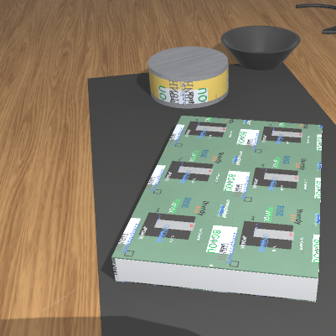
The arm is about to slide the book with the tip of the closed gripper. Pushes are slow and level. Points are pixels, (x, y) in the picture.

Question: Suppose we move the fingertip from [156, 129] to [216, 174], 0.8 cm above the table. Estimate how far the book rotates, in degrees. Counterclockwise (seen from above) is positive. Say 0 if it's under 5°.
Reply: -15
